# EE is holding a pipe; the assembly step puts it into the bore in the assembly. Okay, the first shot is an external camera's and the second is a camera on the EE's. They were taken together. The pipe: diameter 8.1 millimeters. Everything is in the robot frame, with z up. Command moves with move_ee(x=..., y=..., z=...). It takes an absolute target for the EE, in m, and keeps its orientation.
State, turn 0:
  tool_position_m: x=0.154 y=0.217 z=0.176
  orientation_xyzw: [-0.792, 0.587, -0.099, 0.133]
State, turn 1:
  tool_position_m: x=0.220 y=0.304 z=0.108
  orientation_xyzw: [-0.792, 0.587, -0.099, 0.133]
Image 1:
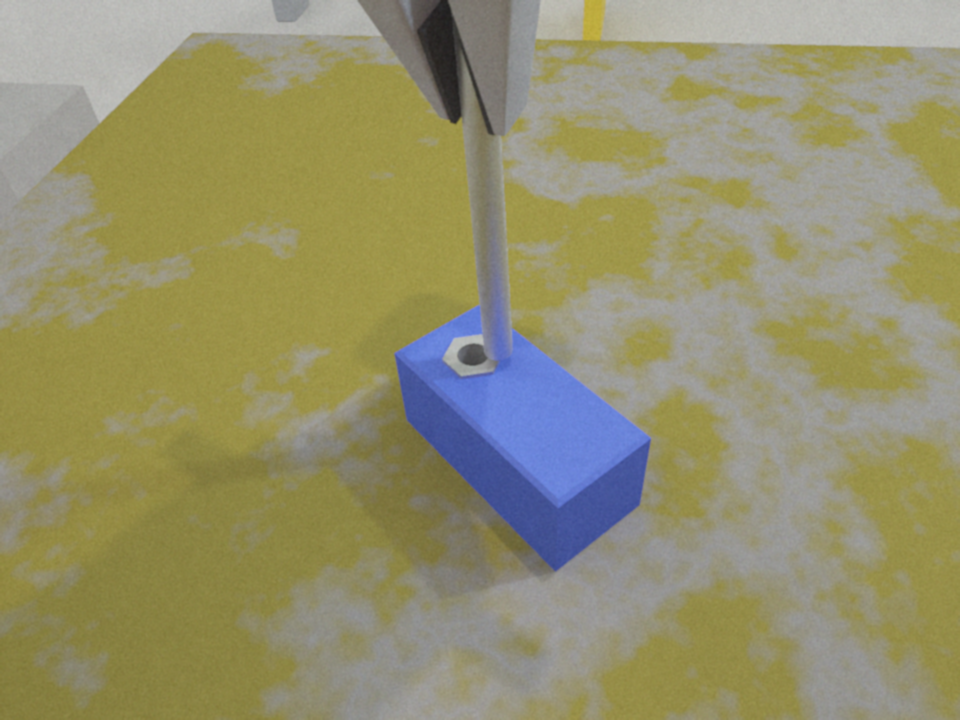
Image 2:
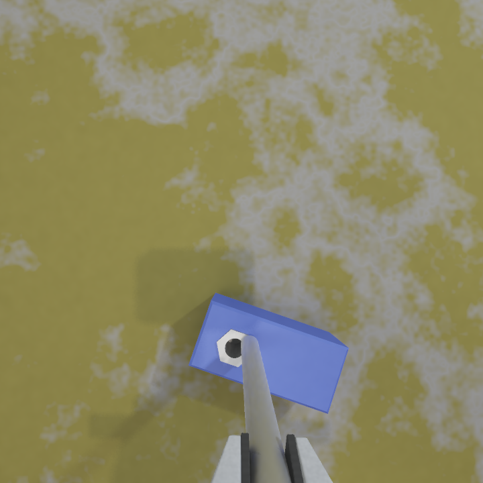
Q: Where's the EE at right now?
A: x=0.220 y=0.304 z=0.108
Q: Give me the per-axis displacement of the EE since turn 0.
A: x=0.066 y=0.087 z=-0.068
